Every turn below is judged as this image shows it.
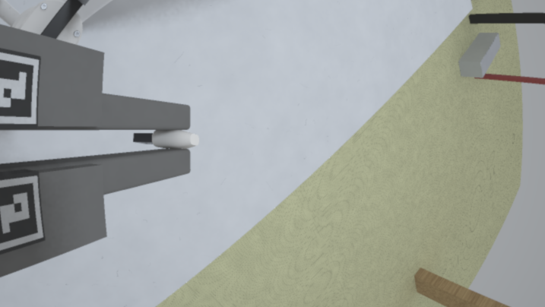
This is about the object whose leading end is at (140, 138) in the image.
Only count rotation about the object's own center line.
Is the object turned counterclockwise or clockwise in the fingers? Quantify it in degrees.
8° clockwise

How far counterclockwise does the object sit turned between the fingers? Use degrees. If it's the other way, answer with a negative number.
-8
